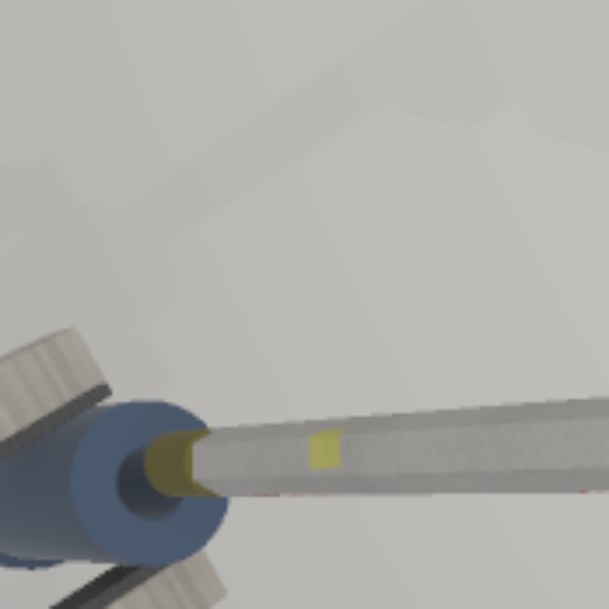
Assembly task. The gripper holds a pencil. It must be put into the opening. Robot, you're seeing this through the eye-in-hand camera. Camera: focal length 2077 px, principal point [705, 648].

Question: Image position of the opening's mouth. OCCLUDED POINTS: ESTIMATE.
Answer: [152, 483]
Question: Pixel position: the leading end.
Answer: [172, 464]
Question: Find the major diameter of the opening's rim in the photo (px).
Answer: 71 px
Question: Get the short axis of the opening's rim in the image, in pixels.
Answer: 67 px
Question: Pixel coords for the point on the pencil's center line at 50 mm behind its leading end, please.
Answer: [369, 455]
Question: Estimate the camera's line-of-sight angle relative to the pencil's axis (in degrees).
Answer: 21 degrees
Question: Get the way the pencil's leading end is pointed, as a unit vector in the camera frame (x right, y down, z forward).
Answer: [-0.58, -0.05, 0.81]
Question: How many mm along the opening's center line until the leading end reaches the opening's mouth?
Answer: 9.0 mm
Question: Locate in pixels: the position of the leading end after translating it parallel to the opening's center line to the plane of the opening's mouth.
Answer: [144, 465]
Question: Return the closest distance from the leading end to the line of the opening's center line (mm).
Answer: 2.3 mm
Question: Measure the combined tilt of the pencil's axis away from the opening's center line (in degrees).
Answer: 0 degrees
